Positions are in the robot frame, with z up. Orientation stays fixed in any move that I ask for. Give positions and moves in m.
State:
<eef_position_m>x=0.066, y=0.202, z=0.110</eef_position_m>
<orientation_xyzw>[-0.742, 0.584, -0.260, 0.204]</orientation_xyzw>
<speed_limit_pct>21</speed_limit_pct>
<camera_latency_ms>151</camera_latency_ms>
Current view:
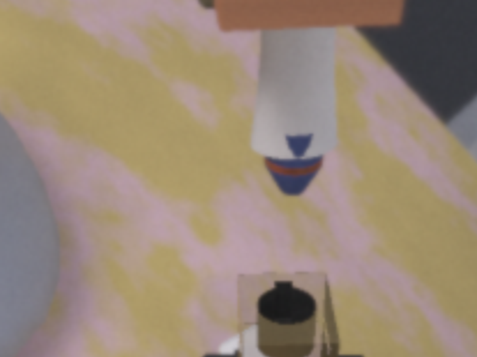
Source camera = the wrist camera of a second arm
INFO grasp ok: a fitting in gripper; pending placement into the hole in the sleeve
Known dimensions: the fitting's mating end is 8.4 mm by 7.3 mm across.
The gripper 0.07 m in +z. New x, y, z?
x=0.066, y=0.202, z=0.180
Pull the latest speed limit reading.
21%
